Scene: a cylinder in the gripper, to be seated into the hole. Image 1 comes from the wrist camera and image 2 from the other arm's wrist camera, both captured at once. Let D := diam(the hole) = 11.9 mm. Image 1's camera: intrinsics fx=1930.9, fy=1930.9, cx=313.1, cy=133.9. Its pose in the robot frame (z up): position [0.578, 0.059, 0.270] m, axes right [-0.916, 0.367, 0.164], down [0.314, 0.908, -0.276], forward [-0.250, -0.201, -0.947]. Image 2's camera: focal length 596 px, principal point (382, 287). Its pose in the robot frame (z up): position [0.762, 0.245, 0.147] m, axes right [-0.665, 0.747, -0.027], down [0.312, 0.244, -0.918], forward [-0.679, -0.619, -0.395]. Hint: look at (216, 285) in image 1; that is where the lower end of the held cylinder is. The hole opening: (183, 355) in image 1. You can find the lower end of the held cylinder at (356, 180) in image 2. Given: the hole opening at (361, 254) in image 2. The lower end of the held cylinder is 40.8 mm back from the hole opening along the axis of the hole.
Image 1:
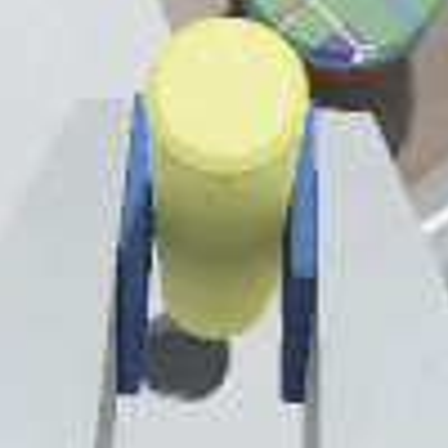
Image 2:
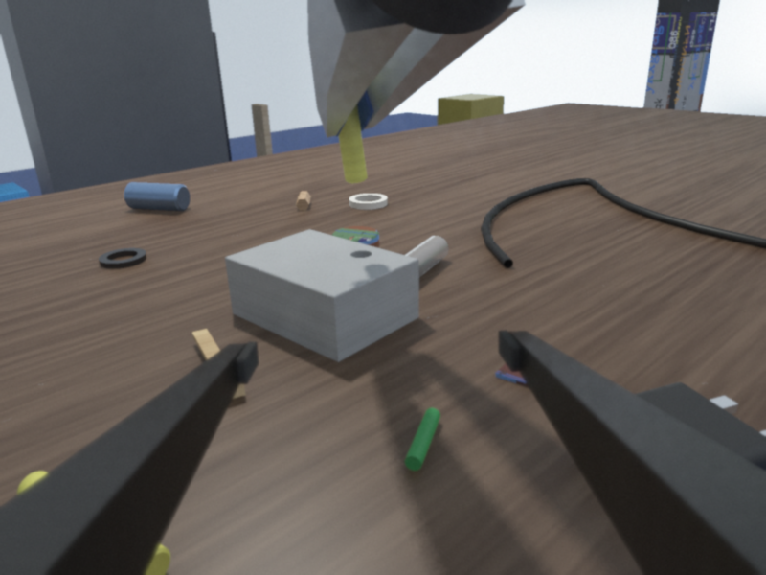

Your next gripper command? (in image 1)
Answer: Swing the cylinder's tail end 6 deg right, pivoting on its tip. Move the cylinder 0.7 mm right. Then guide it straight in.
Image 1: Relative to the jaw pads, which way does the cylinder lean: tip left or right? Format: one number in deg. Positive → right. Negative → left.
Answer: 0
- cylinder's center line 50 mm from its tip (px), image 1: (223, 151)
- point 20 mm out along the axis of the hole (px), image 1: (200, 325)
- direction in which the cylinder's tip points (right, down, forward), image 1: [-0.06, 0.28, 0.96]
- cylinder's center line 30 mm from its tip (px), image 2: (347, 122)
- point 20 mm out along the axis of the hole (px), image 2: (359, 218)
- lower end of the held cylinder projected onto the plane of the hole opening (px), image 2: (359, 254)
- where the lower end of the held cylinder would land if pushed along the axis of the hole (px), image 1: (177, 352)
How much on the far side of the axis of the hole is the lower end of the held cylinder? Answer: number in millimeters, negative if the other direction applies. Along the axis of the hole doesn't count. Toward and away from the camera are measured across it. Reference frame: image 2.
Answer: 0.0
